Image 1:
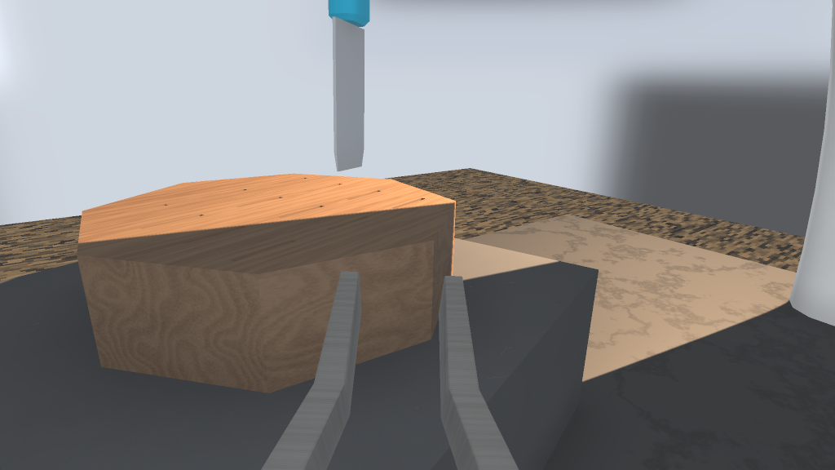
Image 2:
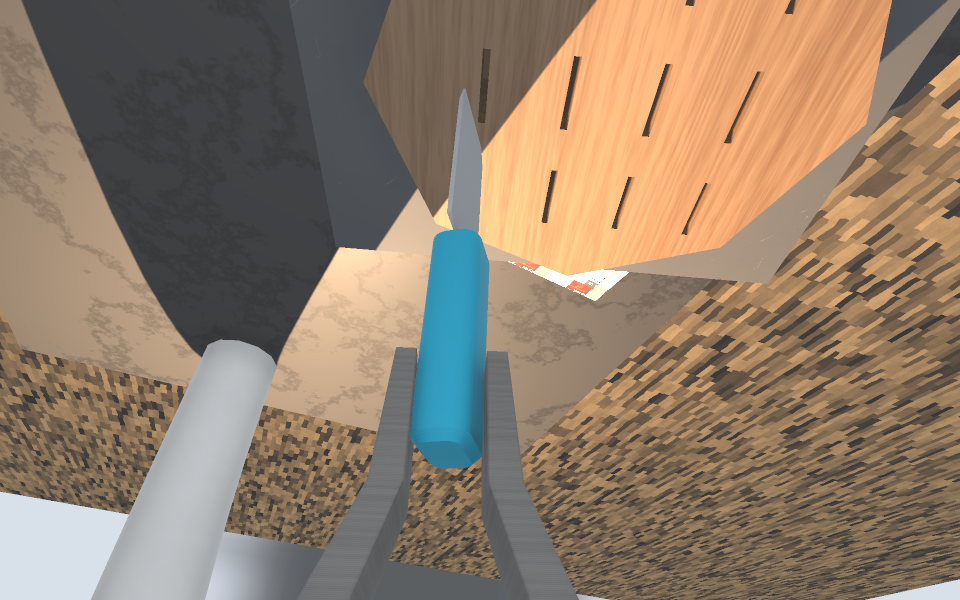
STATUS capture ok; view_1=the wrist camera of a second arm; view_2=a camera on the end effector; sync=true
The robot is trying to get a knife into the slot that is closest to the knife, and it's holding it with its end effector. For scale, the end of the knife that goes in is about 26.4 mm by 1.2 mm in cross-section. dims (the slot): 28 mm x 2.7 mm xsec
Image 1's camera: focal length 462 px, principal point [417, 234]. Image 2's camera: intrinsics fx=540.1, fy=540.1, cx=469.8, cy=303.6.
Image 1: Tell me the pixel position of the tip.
[350, 168]
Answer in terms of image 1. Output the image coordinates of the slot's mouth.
[349, 222]
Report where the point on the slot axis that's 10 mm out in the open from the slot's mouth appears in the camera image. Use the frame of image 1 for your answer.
[349, 200]
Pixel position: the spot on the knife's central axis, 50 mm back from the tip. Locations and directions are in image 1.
[349, 44]
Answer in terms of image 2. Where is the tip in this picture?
[472, 119]
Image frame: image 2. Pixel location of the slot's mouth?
[484, 87]
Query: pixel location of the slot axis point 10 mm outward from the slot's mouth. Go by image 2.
[482, 102]
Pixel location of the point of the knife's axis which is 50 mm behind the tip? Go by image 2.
[464, 227]
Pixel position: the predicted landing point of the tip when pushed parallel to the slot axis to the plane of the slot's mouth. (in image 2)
[477, 82]
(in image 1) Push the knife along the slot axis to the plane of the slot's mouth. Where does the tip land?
[351, 224]
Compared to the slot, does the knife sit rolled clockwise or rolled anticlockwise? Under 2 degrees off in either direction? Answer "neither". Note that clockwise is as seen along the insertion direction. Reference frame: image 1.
Anticlockwise
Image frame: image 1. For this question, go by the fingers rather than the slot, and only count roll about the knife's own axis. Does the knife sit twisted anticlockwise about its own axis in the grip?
Yes
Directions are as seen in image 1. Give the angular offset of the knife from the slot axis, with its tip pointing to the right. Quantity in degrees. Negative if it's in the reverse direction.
-1
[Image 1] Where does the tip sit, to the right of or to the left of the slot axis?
Right
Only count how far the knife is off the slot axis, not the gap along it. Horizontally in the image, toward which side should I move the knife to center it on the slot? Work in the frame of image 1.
The left.
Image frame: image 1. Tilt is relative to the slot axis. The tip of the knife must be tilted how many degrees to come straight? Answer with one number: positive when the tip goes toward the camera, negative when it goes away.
-3°
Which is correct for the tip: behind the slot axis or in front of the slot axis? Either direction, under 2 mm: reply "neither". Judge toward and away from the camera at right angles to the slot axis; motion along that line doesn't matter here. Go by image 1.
In front
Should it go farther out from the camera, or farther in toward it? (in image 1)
Farther out from the camera, 3 mm.
